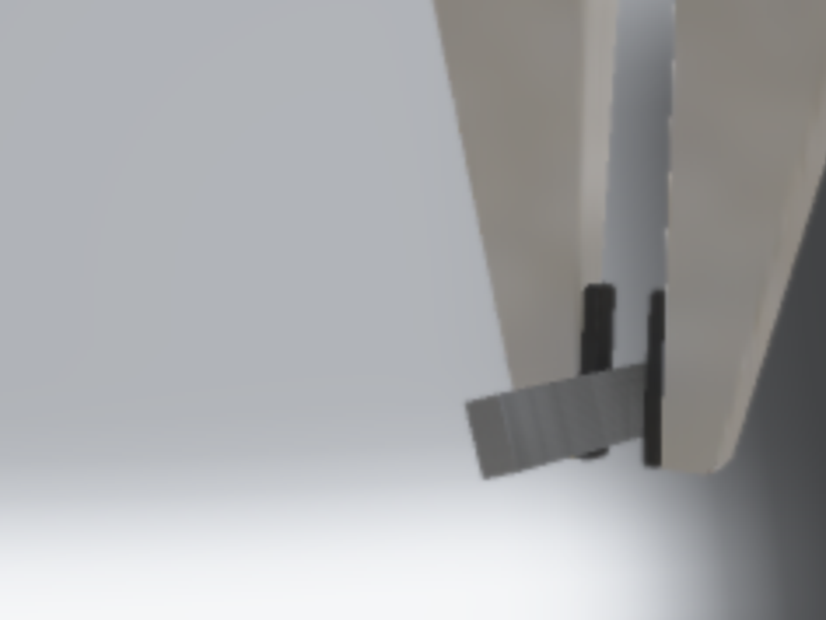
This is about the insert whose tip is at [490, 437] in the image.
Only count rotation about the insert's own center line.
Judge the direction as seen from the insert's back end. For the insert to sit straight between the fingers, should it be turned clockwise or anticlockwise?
Anticlockwise

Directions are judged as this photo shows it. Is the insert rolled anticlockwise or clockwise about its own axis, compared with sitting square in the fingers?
Anticlockwise

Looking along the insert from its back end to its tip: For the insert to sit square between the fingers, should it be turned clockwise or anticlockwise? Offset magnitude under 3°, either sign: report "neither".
Anticlockwise
